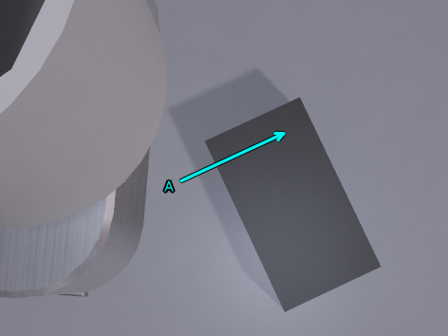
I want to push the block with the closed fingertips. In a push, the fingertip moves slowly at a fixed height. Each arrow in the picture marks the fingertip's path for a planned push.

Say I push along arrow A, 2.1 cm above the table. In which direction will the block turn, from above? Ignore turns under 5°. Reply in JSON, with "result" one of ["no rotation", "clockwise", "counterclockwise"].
{"result": "clockwise"}
